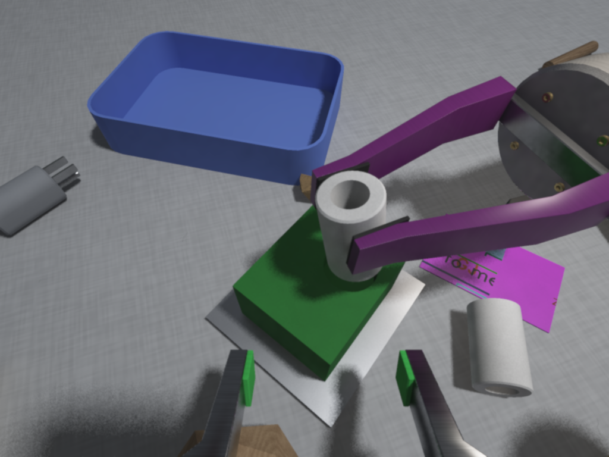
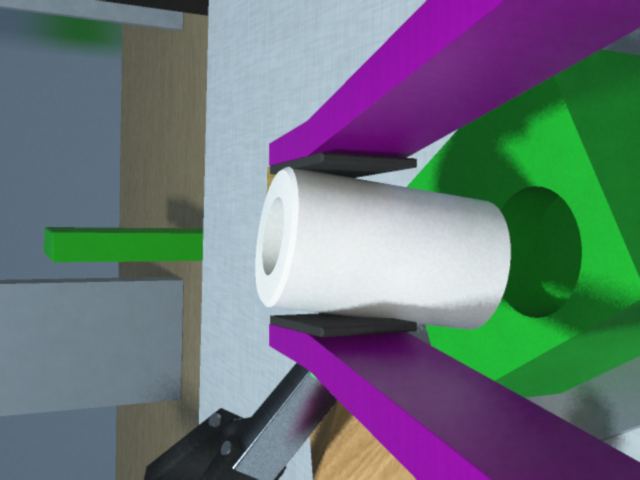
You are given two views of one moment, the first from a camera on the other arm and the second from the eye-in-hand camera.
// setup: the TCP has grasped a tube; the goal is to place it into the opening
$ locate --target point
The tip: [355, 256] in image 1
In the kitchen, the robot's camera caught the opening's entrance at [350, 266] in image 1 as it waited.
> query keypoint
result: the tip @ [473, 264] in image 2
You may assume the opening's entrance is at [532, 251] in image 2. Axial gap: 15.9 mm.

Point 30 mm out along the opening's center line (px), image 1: [358, 236]
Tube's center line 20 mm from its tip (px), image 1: [353, 233]
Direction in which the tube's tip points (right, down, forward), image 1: [0.16, 0.61, 0.78]
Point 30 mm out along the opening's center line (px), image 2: [423, 252]
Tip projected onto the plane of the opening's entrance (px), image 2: [529, 264]
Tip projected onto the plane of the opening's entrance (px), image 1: [351, 271]
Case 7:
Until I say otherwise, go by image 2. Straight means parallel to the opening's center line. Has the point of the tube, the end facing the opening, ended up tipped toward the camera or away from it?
Toward the camera
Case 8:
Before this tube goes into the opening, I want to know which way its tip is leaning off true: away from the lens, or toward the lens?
Toward the lens
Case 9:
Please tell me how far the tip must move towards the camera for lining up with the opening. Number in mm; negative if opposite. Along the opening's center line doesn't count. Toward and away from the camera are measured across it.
1.1
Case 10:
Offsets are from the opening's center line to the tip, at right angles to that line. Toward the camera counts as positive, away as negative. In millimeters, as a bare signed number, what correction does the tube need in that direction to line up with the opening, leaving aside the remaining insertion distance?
1.1
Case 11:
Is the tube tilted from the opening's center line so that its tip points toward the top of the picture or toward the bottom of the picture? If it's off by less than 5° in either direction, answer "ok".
Down
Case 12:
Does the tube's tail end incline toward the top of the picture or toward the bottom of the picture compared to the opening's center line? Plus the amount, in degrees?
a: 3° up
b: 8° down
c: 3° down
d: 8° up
d
